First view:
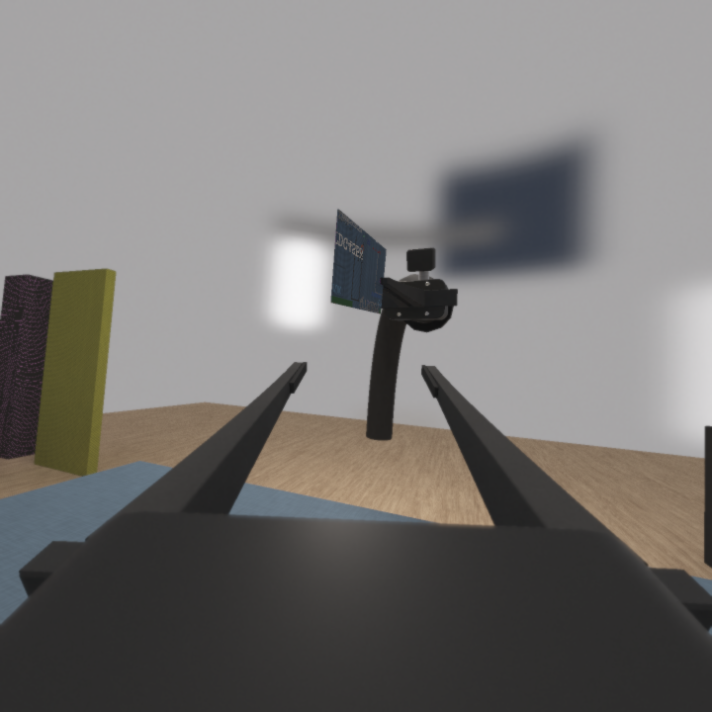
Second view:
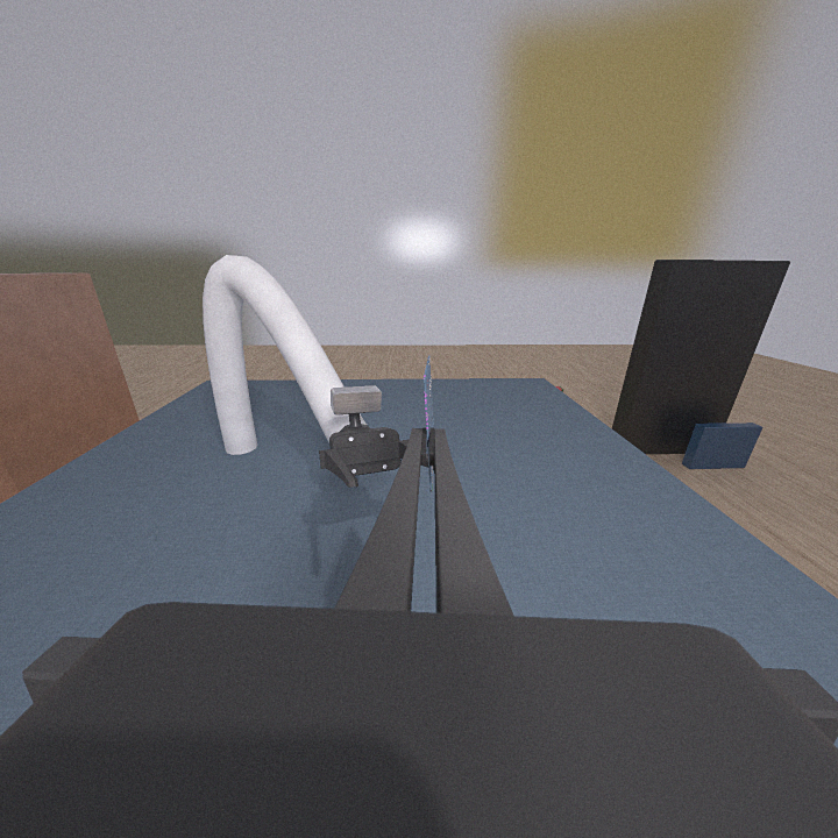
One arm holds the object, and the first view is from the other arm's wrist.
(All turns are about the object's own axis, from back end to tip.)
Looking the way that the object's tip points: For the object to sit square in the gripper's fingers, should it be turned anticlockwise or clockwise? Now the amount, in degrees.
5° clockwise

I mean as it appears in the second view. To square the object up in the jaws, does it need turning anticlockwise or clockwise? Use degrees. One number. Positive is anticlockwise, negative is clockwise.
-5

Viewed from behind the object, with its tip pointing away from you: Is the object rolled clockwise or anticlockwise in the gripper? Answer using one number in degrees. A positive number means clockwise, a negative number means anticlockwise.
-5

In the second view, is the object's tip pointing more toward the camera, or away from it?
Away

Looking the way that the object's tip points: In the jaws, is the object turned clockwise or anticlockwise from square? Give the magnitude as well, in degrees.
5° anticlockwise
